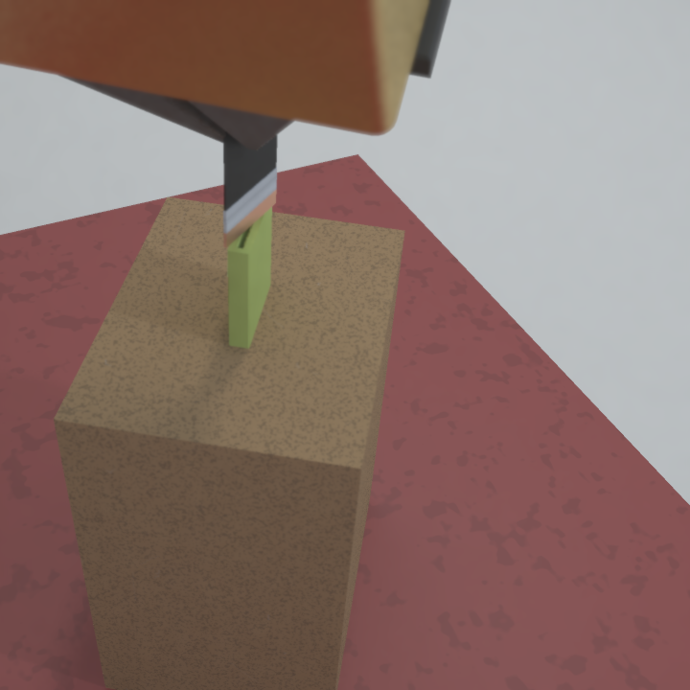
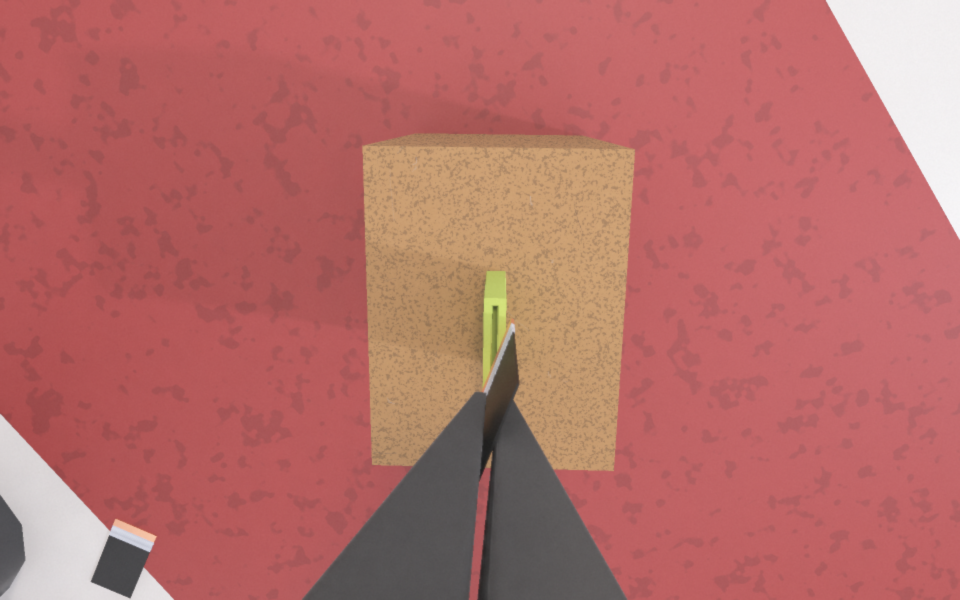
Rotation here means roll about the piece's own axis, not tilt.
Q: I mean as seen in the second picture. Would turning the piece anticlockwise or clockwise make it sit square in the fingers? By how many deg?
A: Anticlockwise, 13°

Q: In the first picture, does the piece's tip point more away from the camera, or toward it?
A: Away
